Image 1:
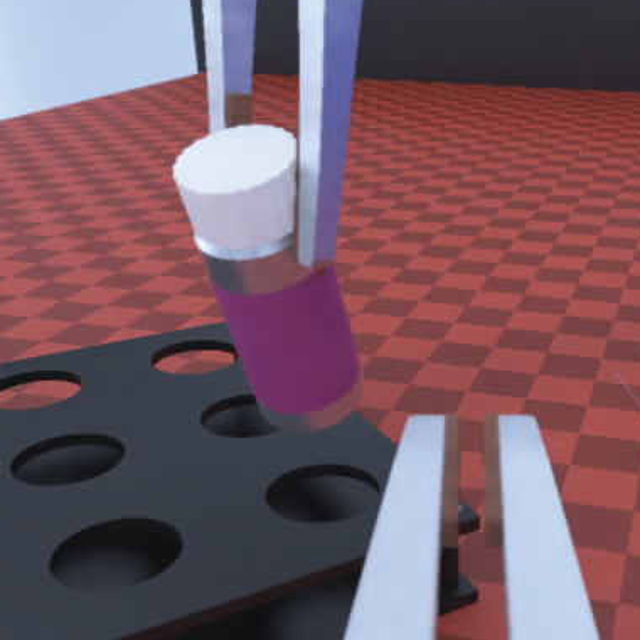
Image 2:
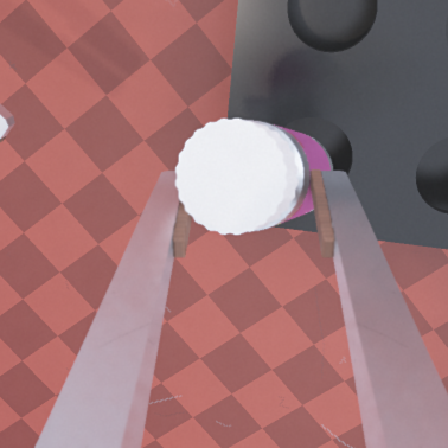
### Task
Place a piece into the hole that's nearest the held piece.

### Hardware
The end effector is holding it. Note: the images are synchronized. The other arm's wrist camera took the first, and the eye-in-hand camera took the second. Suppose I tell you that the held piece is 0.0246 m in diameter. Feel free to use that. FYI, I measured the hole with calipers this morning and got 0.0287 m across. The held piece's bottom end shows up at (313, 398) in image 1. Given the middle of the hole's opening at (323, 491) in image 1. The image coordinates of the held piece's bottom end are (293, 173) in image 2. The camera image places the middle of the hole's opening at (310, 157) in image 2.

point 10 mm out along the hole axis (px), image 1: (321, 457)
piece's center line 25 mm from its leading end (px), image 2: (274, 174)
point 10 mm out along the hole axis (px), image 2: (311, 166)
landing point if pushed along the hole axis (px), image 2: (294, 145)
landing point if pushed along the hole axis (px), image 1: (320, 506)
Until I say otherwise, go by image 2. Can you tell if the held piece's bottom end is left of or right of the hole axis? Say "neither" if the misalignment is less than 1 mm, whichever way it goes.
left
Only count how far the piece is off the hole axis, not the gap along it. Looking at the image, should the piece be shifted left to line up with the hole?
No
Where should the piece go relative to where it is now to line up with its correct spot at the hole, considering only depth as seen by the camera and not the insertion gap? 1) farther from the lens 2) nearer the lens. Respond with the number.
1
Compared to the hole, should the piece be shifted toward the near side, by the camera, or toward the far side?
Toward the far side, 4.2 mm.
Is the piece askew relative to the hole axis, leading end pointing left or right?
right
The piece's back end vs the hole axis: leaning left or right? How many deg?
11 degrees left
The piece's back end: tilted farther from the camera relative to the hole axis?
no
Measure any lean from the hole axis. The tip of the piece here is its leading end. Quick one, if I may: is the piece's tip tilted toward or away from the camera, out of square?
Away
